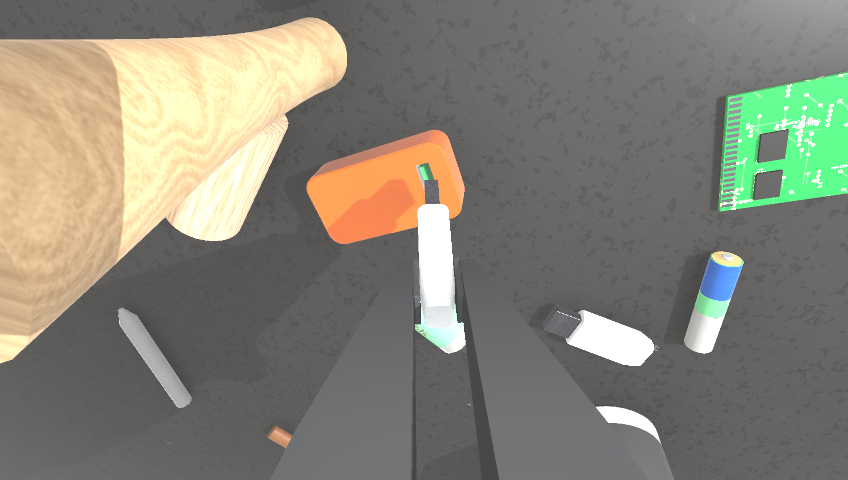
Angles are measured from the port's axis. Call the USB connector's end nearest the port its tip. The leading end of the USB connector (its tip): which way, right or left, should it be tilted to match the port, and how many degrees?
Right, 15.6°
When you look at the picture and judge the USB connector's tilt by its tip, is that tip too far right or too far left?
The tip is too far left.
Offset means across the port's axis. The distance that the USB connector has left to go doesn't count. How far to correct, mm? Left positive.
2.6 mm
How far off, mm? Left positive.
-2.6 mm
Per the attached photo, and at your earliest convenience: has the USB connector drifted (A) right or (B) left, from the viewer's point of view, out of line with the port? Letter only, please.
A
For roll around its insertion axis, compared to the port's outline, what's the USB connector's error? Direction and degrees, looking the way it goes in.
Clockwise 19.3°
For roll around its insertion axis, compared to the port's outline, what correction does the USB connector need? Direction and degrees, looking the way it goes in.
Counterclockwise 19.3°
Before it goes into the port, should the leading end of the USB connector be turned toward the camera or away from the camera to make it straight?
away
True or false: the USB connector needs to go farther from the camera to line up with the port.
True
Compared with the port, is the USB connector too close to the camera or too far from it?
Too close
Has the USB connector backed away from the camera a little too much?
No
